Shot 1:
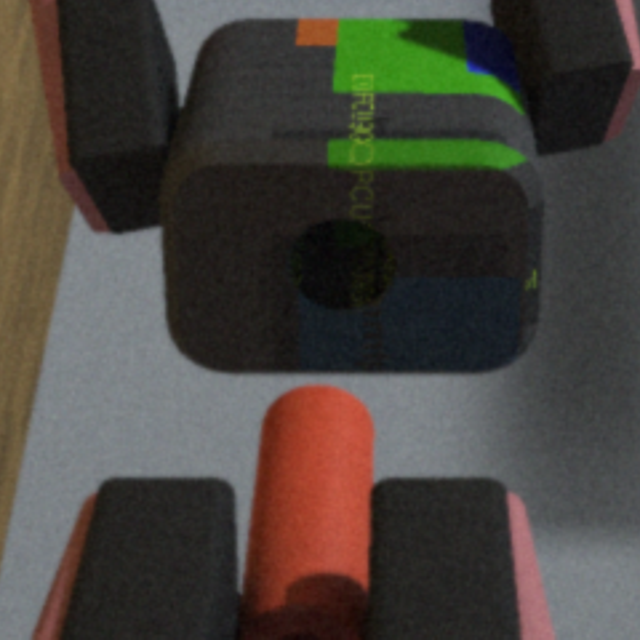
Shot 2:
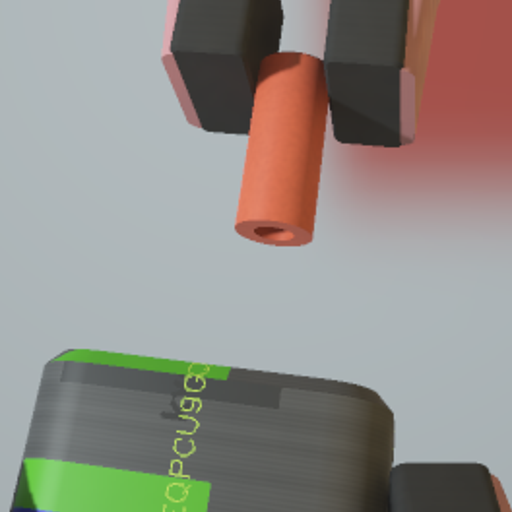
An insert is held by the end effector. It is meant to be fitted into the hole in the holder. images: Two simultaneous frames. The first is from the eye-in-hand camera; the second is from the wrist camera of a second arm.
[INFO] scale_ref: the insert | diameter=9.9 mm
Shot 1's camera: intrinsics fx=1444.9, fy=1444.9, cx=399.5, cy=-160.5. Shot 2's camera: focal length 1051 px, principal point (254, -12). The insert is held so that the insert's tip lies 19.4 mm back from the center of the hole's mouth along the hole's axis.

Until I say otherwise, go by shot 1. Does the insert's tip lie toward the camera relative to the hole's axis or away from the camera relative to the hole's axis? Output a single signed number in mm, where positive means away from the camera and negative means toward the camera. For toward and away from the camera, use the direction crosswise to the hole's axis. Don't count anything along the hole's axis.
+3.3
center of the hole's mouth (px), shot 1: (341, 267)
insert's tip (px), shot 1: (317, 431)
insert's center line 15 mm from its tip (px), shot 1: (308, 566)
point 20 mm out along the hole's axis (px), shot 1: (333, 405)
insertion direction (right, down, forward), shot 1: [0.00, -0.32, 0.95]
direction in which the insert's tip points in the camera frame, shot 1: [0.00, -0.32, 0.95]
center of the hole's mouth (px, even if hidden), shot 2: (235, 388)
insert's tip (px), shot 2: (273, 233)
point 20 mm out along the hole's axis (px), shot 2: (259, 219)
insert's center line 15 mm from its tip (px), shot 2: (288, 124)
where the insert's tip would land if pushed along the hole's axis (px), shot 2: (251, 395)
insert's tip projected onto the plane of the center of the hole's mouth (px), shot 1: (327, 294)
